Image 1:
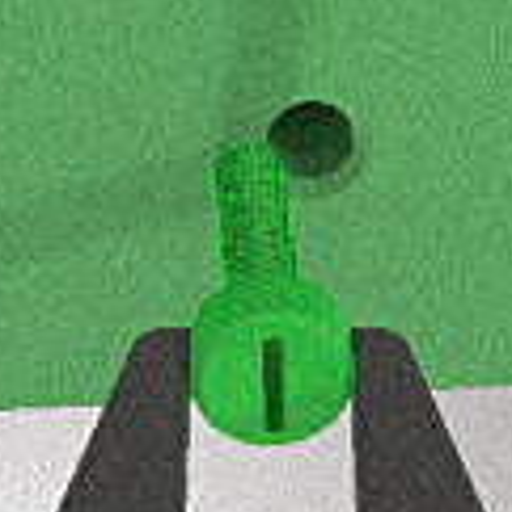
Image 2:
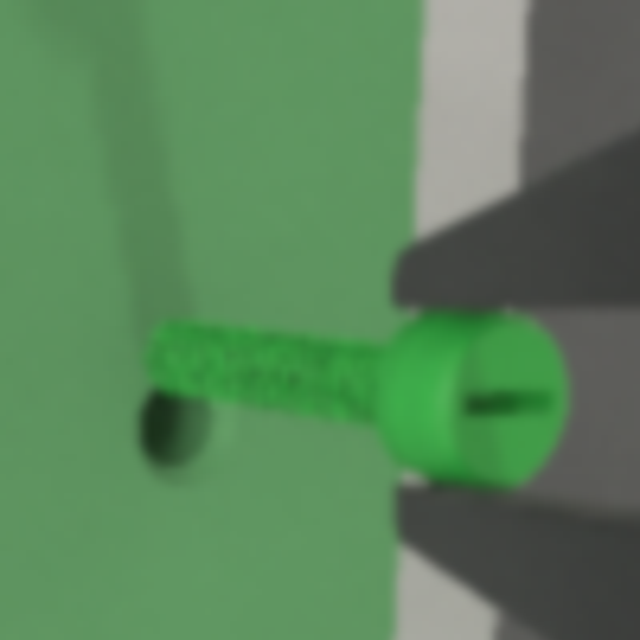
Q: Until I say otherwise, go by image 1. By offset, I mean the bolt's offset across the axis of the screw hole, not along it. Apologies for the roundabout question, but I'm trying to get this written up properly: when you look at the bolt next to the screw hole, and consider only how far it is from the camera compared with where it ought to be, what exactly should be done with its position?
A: Move it closer to the camera
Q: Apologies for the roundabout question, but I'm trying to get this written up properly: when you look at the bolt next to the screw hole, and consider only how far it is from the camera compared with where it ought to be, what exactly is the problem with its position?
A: It's too far from the camera
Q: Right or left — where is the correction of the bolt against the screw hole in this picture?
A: Right
